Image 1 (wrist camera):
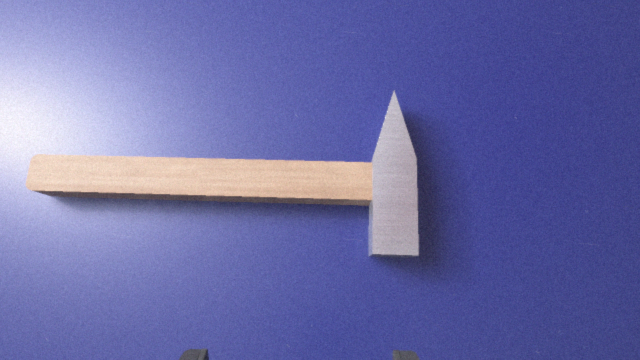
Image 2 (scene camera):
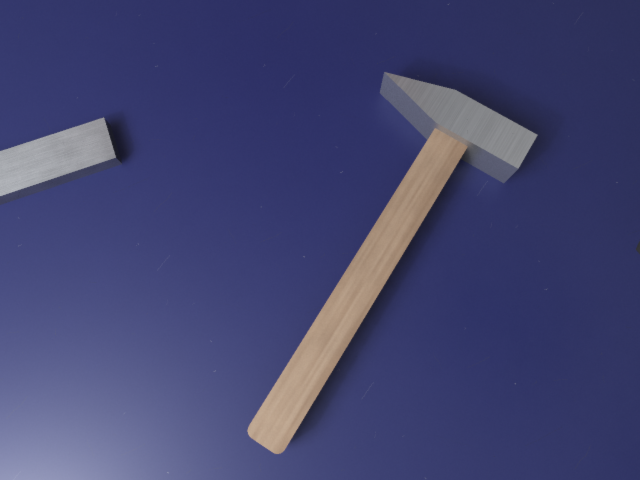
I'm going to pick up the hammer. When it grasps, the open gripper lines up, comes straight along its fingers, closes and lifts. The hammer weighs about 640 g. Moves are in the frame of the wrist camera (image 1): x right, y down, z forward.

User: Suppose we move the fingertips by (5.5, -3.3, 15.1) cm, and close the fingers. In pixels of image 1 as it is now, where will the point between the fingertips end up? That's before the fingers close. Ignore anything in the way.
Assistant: (390, 216)

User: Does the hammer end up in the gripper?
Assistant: Yes

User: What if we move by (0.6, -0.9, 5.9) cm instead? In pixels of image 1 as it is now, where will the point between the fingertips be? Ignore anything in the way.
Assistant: (318, 283)

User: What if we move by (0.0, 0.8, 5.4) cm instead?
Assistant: (305, 323)

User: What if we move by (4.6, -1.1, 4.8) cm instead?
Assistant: (408, 284)

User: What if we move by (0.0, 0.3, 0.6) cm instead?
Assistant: (301, 356)

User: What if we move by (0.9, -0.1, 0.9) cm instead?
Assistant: (326, 342)

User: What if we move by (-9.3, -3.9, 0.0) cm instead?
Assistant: (17, 235)
